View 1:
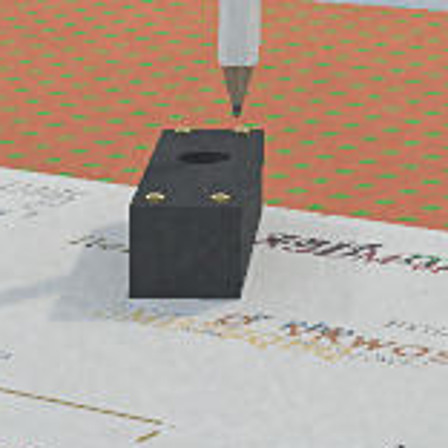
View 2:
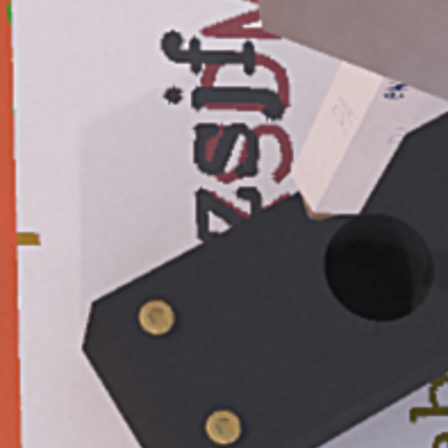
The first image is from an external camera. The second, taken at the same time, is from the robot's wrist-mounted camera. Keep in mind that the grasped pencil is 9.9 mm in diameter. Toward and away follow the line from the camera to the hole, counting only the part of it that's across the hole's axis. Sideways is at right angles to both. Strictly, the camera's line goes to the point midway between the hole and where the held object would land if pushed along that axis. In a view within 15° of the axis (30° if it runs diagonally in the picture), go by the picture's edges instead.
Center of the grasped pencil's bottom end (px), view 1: (236, 117)
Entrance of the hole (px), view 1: (203, 157)
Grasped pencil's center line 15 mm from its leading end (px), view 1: (238, 56)
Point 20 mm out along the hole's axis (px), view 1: (204, 76)
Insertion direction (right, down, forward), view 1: [0.04, 0.91, 0.41]
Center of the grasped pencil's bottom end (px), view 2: (313, 216)
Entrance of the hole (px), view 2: (379, 267)
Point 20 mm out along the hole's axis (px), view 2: (414, 215)
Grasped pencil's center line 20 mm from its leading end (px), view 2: (345, 155)
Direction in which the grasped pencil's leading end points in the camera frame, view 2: [-0.21, 0.23, 0.95]
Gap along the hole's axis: 8.6 mm
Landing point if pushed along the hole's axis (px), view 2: (301, 239)
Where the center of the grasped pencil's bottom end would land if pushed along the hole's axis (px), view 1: (236, 151)

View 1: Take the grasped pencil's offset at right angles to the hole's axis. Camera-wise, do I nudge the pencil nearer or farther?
nearer

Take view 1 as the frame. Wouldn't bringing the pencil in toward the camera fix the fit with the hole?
Yes

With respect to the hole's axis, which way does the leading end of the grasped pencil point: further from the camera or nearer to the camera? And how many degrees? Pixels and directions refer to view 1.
Further, 1°

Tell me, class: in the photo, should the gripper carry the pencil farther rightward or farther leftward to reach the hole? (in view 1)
It should carry it farther leftward.

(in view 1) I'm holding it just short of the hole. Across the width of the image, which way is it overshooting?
To the right.
